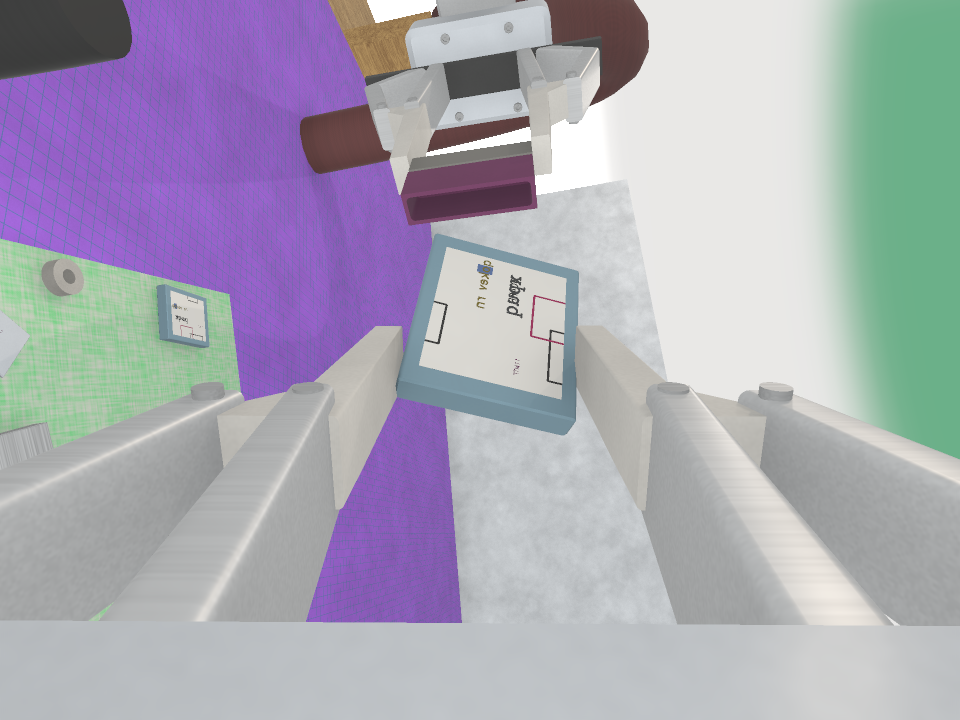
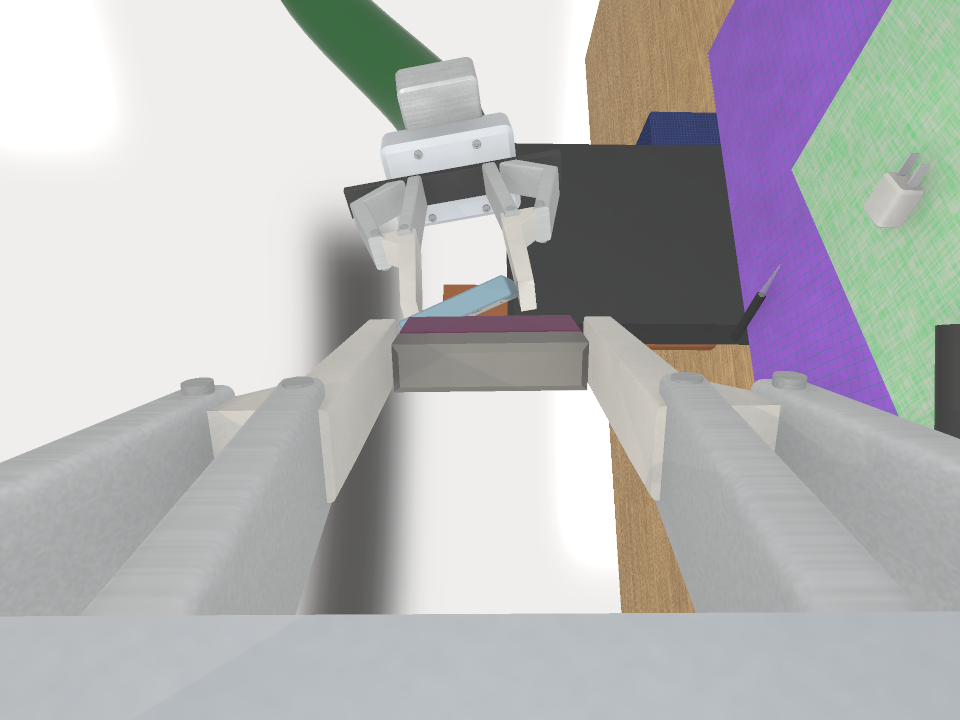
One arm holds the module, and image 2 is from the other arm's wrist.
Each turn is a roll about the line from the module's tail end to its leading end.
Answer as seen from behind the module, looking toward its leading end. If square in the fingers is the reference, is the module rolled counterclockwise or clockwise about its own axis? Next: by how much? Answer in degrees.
14 deg clockwise

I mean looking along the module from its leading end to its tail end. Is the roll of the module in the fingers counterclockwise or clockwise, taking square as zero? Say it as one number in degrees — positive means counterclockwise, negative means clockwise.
14
